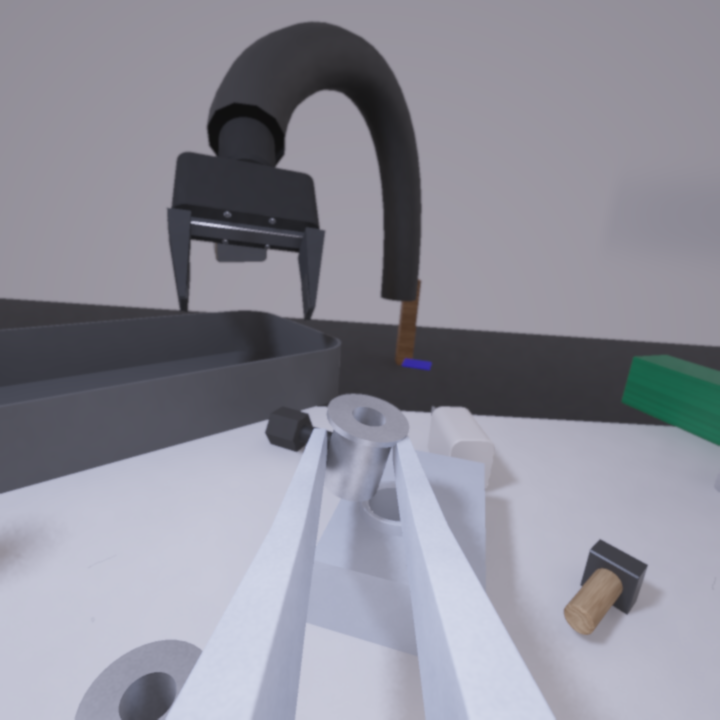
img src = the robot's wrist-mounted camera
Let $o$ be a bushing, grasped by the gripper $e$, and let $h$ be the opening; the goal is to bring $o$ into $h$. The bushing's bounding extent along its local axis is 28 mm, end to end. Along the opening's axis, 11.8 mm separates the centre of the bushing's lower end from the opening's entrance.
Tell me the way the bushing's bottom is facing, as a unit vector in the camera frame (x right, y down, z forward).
[-0.24, 0.89, 0.39]
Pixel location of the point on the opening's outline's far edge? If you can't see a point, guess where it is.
(396,485)
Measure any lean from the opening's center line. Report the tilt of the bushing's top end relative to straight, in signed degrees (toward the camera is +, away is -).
+6°
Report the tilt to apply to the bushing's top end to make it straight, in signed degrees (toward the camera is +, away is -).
-6°
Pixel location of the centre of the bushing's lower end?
(350,480)
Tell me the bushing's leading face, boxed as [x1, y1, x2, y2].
[321, 461, 377, 501]
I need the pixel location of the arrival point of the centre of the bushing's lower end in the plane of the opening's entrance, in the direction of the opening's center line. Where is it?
(347,507)
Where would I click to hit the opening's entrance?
(396,500)
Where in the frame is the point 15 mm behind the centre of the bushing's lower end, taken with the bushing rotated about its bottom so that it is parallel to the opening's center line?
(352,443)
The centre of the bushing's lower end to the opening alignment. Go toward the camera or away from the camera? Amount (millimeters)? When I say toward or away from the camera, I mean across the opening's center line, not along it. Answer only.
8 mm away
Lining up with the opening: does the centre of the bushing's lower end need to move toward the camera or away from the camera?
Away
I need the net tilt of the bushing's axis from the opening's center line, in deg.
12
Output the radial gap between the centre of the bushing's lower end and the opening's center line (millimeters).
20
